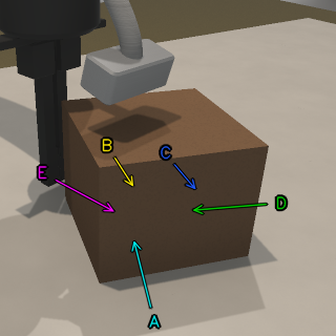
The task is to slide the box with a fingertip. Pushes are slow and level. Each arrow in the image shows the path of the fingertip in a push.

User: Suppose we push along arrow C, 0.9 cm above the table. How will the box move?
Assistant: It slides, and turns clockwise by about 20° (seen from above).
